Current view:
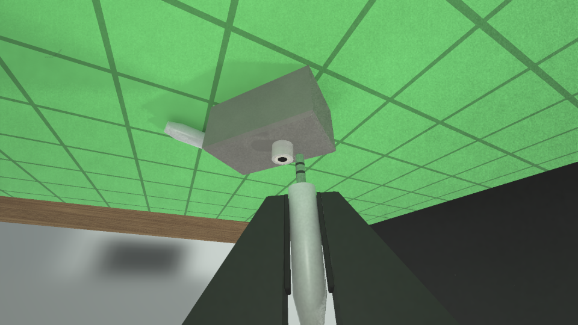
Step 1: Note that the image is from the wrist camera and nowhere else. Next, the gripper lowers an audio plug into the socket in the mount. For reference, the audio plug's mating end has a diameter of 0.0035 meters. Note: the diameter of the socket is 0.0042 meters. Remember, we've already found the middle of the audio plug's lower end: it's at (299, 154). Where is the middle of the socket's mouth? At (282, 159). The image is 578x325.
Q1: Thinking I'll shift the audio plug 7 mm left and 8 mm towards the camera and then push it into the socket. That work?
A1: Not yet. That move goes the wrong way. Move the audio plug 7 mm left and 8 mm away from the camera. Then slide it straight in.
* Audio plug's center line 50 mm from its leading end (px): (311, 309)
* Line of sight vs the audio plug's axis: 58 degrees
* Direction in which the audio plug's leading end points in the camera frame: [-0.04, -0.87, 0.50]
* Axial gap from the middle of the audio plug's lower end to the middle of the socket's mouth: 3 mm
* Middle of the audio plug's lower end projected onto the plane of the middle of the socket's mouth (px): (298, 148)
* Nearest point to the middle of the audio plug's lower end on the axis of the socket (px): (282, 165)
